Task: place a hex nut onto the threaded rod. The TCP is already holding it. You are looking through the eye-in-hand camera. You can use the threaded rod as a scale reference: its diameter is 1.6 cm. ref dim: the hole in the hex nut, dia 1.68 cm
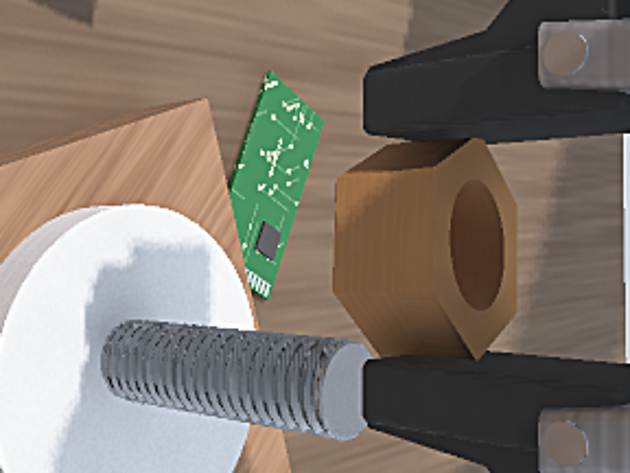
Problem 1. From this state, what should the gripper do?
Tilt the hex nut's tail end 3.4 degrees down in the image and 4.8 degrees toward the camera, pivoting on its leading end. Move the hex nut 21 mm down in the image and 14 mm away from the camera. Then guide it straight on.
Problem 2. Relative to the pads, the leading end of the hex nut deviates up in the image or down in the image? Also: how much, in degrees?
2.9 degrees down
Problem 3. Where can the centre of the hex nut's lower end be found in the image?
(382, 249)
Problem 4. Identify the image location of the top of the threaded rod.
(351, 390)
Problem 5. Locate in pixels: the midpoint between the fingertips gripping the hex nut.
(413, 247)
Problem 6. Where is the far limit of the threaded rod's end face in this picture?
(377, 390)
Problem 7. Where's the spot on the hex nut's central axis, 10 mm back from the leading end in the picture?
(451, 246)
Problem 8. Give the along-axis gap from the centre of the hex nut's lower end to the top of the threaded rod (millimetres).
13
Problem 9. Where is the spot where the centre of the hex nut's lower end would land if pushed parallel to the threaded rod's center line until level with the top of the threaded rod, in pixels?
(304, 248)
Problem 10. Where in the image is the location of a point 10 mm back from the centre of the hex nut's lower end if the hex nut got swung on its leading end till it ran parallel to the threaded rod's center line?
(448, 250)
